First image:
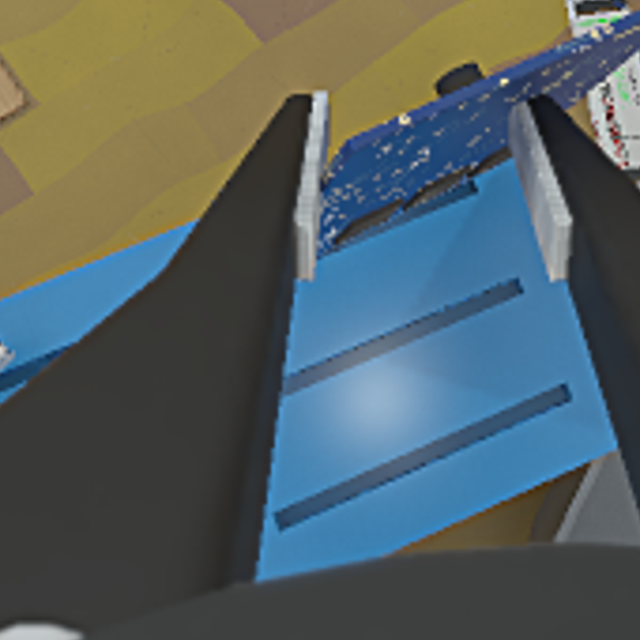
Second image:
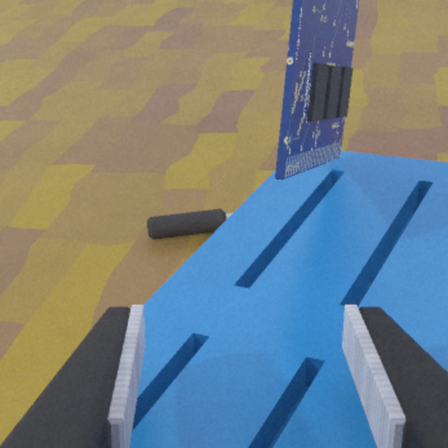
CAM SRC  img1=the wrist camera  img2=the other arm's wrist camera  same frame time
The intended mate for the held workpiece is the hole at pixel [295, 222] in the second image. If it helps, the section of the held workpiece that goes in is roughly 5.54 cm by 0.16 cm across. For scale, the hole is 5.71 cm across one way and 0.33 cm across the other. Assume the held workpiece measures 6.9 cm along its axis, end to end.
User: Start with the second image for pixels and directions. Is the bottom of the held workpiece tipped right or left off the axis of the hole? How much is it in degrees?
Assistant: 6.6° left
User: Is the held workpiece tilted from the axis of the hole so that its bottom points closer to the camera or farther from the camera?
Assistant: closer
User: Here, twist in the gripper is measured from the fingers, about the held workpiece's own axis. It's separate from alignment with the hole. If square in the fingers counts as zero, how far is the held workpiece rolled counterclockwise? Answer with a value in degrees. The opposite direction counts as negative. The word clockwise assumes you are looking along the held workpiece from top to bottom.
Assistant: 30.0
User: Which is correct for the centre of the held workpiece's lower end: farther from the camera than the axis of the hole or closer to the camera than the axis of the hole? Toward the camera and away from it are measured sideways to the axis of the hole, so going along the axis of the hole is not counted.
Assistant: farther
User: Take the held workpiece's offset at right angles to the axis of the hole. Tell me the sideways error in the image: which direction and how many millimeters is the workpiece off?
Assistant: Right, 3.5 mm
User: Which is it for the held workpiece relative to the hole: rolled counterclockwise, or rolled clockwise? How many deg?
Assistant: 6.2° counterclockwise
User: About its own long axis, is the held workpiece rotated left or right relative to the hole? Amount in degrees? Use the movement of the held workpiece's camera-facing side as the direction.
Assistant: 6.2° right
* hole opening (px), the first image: [337, 242]
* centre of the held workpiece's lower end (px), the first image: [378, 220]
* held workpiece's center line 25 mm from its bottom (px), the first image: [424, 176]
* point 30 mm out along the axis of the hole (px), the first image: [330, 212]
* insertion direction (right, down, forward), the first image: [0.00, 0.28, 0.96]
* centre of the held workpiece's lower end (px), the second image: [311, 167]
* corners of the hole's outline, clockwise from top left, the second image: [331, 169], [345, 171], [249, 288], [233, 285]
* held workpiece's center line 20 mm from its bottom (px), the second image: [323, 69]
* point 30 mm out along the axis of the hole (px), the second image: [294, 81]
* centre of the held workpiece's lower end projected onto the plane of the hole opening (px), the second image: [311, 206]
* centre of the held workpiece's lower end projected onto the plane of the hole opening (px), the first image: [378, 229]
